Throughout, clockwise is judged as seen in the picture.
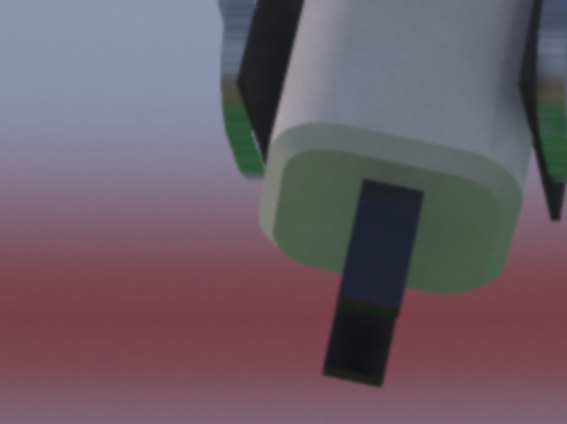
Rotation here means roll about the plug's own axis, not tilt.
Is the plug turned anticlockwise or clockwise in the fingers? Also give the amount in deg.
18° clockwise

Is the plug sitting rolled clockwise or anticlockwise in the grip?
Clockwise

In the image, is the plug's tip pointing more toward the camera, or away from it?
Toward
